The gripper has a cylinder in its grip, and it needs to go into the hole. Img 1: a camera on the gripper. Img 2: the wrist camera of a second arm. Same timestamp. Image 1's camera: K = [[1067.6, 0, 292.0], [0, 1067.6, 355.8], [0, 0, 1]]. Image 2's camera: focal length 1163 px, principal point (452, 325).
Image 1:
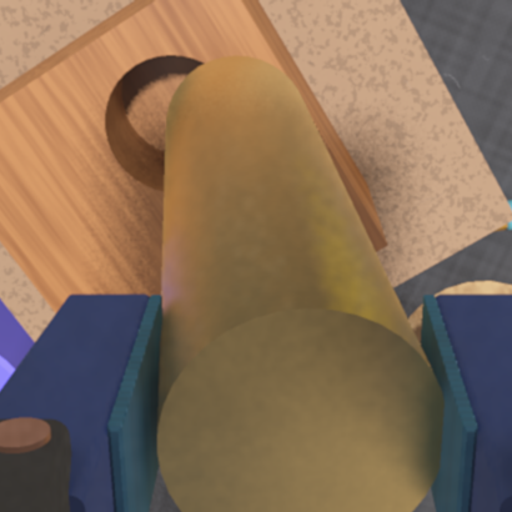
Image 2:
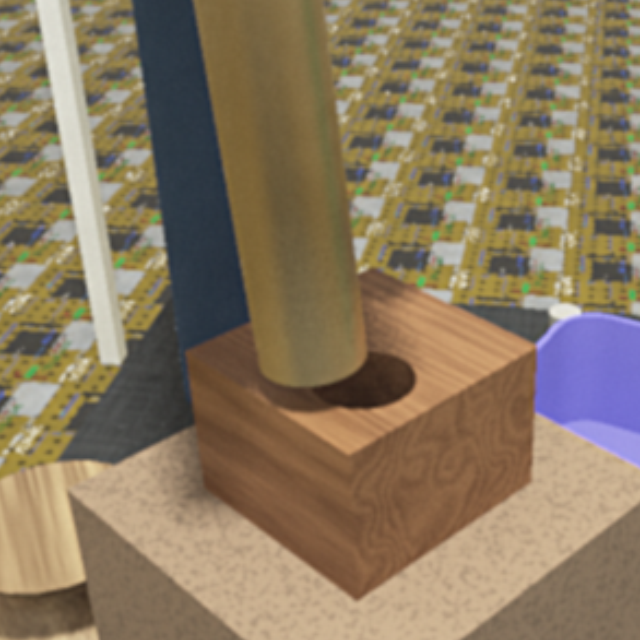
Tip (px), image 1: (237, 128)
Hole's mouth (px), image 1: (174, 125)
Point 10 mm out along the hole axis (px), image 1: (170, 138)
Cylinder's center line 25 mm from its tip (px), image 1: (245, 166)
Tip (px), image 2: (313, 356)
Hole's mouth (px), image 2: (363, 379)
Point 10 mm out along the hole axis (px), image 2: (362, 345)
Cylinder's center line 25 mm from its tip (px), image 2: (299, 266)
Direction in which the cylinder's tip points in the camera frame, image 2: [0.07, 0.86, 0.51]
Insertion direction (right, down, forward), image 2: [0.00, 0.86, 0.51]
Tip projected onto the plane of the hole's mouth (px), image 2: (315, 389)
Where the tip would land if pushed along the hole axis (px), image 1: (238, 116)

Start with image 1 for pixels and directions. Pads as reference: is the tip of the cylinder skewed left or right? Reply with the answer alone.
Left

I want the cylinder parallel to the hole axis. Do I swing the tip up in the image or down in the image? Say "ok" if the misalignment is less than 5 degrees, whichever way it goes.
ok

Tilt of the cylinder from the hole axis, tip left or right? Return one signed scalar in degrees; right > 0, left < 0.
-3.9

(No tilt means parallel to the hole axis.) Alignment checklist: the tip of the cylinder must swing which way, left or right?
right

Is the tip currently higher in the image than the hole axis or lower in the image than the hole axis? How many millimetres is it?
1.7 mm higher

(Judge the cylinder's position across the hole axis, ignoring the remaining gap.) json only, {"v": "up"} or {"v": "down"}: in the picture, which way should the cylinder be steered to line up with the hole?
{"v": "down"}

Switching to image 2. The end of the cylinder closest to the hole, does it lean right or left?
It leans right.

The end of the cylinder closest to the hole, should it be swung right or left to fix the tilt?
It should be swung left.

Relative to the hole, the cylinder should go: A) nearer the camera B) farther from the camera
B
